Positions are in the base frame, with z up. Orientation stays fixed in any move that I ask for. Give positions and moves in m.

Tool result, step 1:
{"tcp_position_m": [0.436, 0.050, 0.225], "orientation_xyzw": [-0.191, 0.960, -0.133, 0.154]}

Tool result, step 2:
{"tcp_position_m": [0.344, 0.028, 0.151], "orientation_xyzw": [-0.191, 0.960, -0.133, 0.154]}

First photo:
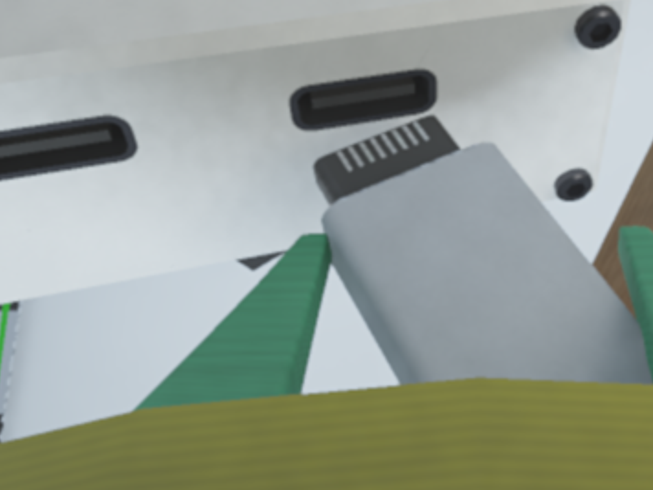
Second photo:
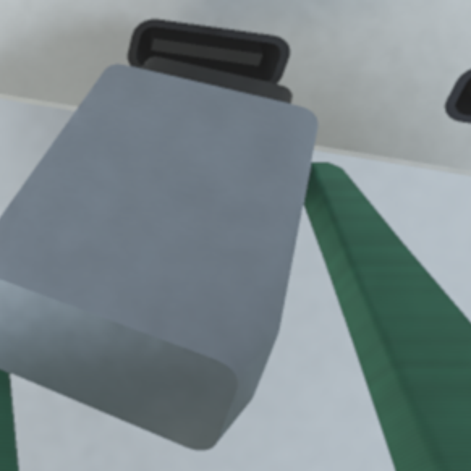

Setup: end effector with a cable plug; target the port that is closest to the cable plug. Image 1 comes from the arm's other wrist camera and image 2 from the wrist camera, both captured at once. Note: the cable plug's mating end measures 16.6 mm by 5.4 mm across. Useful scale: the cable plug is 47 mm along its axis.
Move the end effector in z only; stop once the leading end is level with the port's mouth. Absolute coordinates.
[0.344, 0.028, 0.142]
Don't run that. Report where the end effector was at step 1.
[0.436, 0.050, 0.225]
